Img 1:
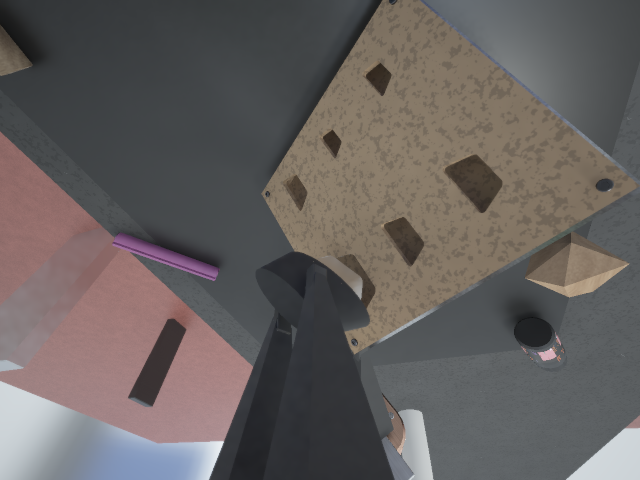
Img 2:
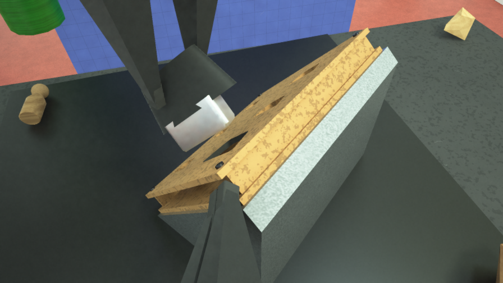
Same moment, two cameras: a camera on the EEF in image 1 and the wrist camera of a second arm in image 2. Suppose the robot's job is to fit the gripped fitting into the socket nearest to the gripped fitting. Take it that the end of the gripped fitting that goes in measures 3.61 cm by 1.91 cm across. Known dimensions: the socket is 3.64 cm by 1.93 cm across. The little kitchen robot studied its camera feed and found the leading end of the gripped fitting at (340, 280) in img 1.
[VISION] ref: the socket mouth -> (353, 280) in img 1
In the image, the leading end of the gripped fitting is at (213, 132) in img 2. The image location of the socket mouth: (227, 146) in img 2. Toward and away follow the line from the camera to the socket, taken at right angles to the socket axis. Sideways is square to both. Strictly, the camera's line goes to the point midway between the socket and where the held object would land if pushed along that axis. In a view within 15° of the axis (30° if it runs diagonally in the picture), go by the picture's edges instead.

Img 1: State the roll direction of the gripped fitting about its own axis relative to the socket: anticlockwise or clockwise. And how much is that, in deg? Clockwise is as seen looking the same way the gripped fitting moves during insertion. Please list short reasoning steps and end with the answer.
Across its leading end, its midline runs from (318, 262) to (364, 299)
Matched to the socket, that would run from (324, 254) to (358, 307)
So it's rolled about 22° anticlockwise
Final answer: anticlockwise, 22 deg

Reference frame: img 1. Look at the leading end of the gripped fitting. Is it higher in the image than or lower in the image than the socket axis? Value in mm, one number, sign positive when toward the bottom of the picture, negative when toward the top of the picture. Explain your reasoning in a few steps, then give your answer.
Leading end at (340, 280), socket at (353, 280)
Gap along the axis ≈ 9.9 mm
Pushed straight in, it lands at (351, 276)
Its miss has a component of 4.2 px toward the top of the picture
Scale that way ≈ 1.8 px/mm
Offset = 4.2 / 1.8 = 2.3 mm
Final answer: -2.3
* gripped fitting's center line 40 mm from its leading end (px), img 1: (286, 300)
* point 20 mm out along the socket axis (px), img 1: (330, 288)
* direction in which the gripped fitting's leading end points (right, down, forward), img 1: [0.63, -0.11, 0.77]
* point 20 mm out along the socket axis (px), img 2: (203, 116)
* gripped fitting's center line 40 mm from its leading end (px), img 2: (166, 69)
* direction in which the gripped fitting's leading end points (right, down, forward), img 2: [0.58, 0.80, 0.17]
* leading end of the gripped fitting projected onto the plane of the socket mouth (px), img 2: (225, 146)

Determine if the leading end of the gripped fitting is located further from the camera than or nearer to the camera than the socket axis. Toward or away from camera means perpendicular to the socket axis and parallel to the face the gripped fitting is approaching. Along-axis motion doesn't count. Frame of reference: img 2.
further

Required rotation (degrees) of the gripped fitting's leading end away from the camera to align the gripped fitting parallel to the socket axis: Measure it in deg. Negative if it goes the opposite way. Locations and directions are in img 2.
-1
